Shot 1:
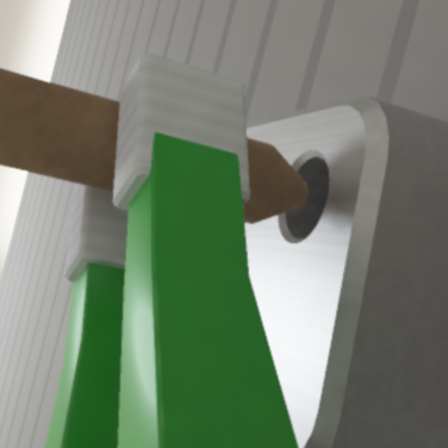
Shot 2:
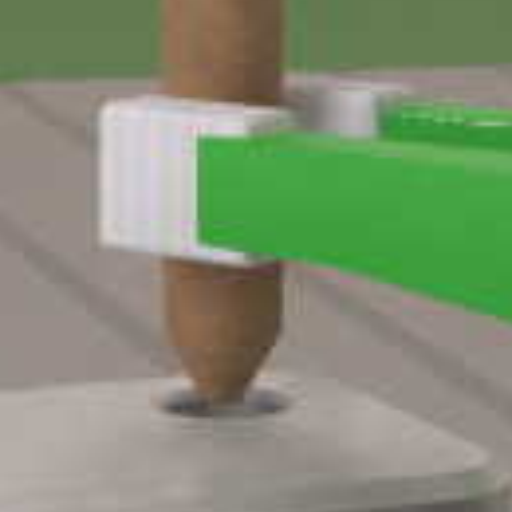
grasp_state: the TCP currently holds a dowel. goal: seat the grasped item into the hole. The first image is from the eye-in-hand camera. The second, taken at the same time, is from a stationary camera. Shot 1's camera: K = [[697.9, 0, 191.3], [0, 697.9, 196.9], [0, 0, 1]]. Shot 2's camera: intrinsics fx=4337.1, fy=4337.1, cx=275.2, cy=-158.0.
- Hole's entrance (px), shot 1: (301, 196)
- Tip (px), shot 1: (301, 194)
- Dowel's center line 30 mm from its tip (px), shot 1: (86, 139)
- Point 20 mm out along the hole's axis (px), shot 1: (164, 161)
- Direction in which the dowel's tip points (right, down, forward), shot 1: [0.91, 0.22, 0.34]
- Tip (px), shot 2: (222, 400)
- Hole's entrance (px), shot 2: (222, 402)
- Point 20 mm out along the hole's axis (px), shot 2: (223, 181)
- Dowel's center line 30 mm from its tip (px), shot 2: (223, 68)
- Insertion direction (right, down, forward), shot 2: [0.00, 1.00, 0.08]
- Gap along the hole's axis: 0.2 mm
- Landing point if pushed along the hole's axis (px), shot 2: (222, 401)
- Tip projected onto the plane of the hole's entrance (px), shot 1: (302, 194)

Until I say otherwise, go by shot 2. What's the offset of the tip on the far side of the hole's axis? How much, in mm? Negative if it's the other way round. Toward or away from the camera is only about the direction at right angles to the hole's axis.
0.2

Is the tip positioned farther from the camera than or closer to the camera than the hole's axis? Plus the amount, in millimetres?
Farther, 0.2 mm

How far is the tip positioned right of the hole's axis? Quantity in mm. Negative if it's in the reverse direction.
0.0

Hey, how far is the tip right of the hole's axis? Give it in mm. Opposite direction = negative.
0.0
